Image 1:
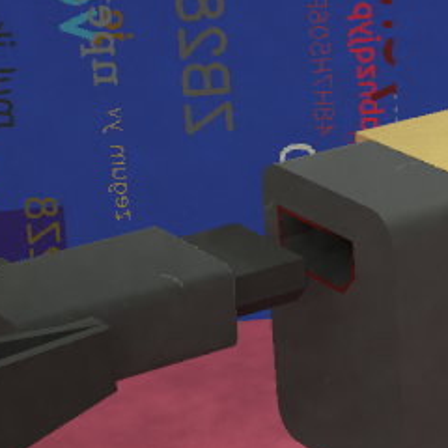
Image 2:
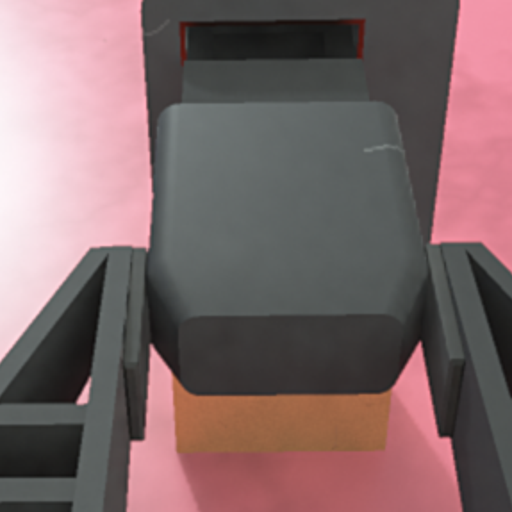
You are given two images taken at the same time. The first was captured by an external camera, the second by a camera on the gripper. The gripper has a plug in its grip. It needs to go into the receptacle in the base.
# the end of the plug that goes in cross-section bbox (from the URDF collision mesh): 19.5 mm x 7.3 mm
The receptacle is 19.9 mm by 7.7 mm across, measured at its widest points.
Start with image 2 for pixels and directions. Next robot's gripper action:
It's lined up and straight, so push it straight in.
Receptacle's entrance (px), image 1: (316, 251)
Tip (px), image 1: (272, 263)
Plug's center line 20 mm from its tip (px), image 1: (148, 297)
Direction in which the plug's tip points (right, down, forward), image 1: [0.80, -0.20, 0.57]
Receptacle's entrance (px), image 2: (271, 55)
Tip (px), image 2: (272, 87)
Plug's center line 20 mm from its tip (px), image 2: (279, 193)
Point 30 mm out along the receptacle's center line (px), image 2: (281, 210)
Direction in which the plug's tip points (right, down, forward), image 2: [0.00, -0.64, 0.77]
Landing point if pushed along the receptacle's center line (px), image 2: (270, 55)
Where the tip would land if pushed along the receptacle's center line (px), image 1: (315, 251)
